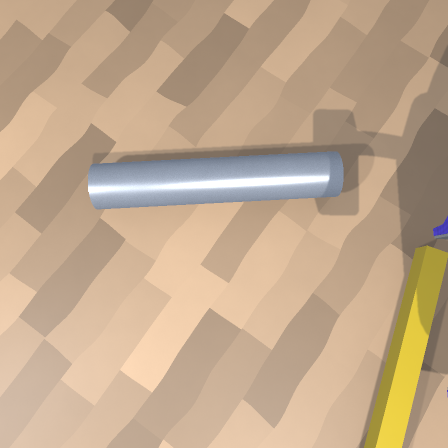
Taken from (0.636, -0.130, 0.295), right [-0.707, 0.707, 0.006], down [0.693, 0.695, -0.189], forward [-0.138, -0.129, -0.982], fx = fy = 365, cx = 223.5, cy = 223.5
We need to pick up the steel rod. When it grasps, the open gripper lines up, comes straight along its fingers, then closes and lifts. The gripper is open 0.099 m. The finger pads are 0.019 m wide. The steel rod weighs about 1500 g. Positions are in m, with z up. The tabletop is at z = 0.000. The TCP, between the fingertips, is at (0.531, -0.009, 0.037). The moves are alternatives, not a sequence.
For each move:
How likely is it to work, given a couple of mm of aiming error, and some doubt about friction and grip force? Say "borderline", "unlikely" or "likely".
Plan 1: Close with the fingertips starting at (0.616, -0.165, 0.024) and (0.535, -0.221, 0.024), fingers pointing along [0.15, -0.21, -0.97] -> unlikely
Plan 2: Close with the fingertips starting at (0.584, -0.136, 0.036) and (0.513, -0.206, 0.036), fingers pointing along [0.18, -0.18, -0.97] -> unlikely
